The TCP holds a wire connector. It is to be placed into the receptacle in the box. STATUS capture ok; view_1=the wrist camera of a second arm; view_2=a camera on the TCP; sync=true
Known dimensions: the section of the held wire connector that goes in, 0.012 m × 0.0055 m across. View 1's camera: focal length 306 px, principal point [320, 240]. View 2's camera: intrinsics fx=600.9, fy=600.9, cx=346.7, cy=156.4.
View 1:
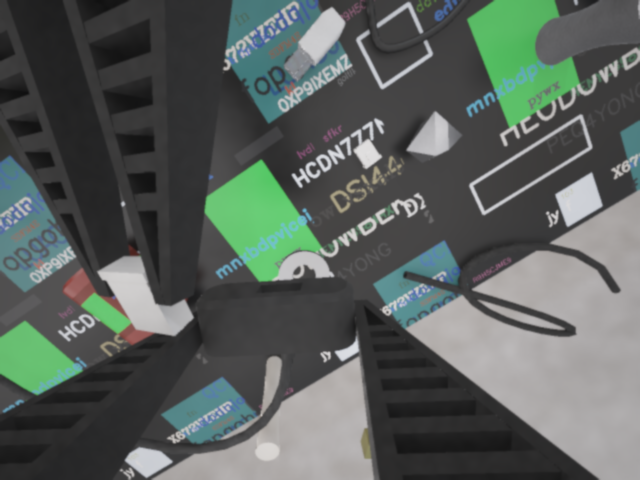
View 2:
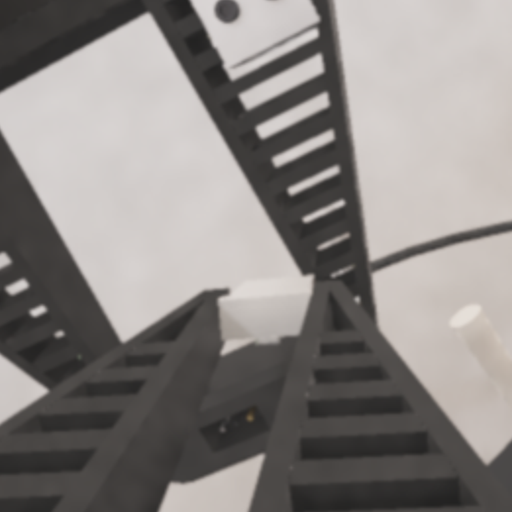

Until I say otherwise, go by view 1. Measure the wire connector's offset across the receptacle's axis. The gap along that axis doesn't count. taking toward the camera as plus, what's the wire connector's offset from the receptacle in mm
+11.4 mm

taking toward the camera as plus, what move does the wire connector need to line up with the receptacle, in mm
-11.4 mm

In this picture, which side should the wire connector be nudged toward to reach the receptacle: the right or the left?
It should be nudged toward the right.

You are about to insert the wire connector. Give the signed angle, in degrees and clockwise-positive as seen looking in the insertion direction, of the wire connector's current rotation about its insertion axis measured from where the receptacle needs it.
+21°

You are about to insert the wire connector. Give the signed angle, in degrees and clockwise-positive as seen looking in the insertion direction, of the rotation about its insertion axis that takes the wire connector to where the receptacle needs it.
-21°

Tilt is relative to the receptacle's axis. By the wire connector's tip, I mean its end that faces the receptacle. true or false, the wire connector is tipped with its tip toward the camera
false

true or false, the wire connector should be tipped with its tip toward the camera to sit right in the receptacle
true

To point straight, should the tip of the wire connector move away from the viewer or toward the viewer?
toward

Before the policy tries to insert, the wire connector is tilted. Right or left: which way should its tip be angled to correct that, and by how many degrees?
Left, 11 degrees
